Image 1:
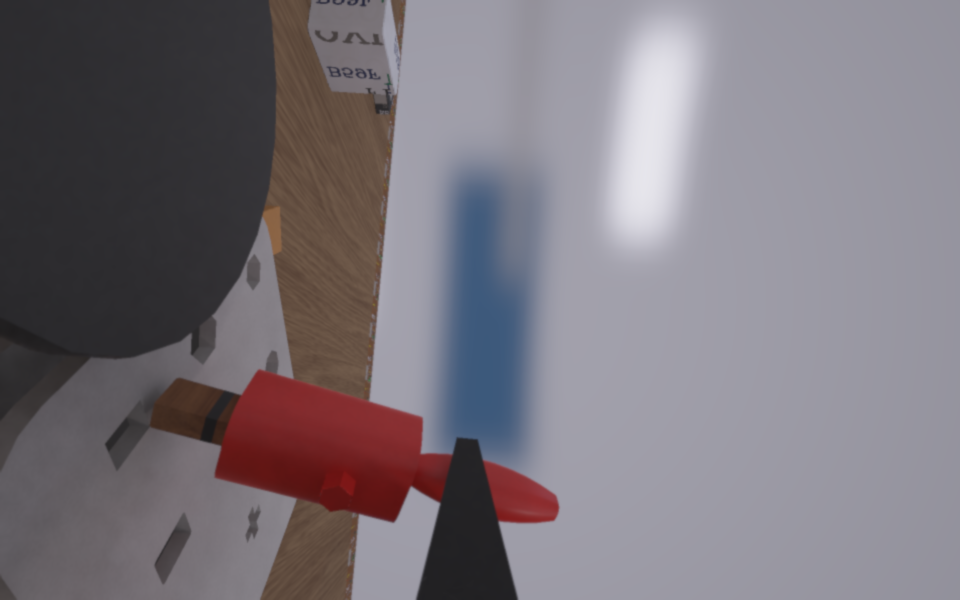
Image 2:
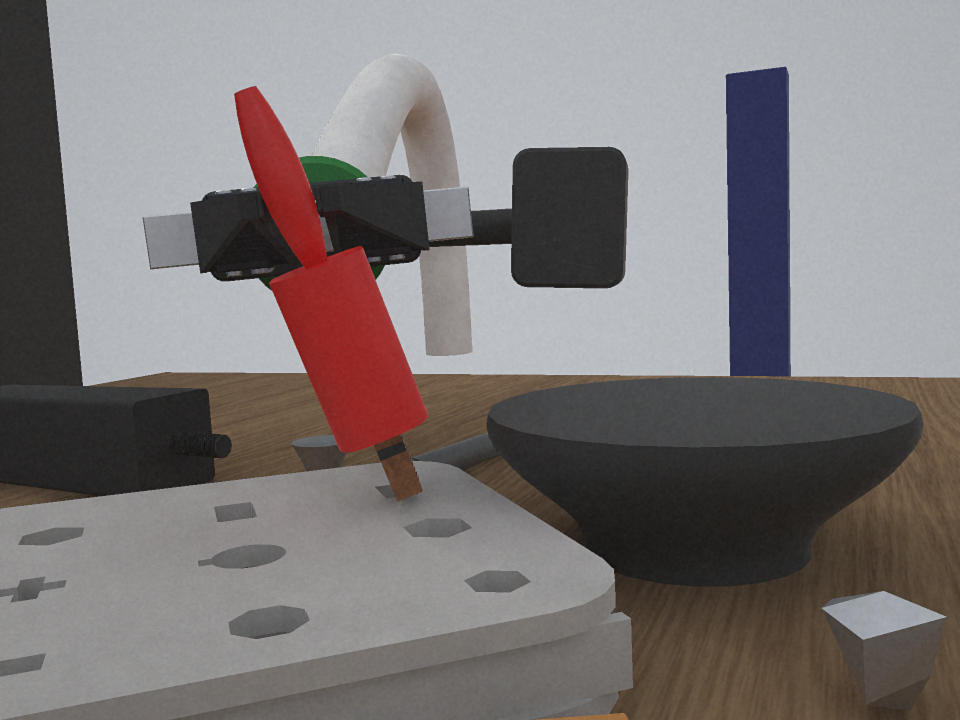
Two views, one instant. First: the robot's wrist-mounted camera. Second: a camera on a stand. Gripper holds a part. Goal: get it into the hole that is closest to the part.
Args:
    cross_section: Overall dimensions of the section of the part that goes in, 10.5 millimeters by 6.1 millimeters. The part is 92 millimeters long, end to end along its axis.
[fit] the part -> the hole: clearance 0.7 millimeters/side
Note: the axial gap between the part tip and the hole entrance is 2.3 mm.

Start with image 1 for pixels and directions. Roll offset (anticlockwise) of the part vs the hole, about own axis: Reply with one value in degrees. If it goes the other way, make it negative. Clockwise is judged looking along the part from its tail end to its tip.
-11.4

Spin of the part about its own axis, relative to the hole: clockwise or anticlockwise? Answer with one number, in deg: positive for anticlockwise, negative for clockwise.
-11.4

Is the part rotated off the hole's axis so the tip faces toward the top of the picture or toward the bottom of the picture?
up

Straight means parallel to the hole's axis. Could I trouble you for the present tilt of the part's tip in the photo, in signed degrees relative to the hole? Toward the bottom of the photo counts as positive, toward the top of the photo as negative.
-12.3°

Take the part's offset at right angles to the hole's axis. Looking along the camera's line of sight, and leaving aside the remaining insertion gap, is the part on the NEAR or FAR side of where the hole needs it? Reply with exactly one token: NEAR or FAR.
FAR

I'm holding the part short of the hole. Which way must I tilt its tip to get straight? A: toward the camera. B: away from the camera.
B

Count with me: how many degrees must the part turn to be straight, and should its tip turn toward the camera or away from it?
14.4 degrees, away from the camera.
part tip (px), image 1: (163, 401)
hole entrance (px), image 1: (128, 434)
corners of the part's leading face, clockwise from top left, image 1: (176, 378), (171, 399), (149, 425), (154, 402)
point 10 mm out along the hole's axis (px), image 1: (179, 437)
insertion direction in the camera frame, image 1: [-1.00, -0.06, -0.01]
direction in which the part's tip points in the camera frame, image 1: [-0.93, -0.32, -0.19]
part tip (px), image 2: (408, 489)
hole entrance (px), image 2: (395, 490)
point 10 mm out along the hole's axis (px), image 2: (393, 448)
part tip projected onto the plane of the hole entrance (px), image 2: (408, 499)
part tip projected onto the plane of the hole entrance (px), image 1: (152, 400)

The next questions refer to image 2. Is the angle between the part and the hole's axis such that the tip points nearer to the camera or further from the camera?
further
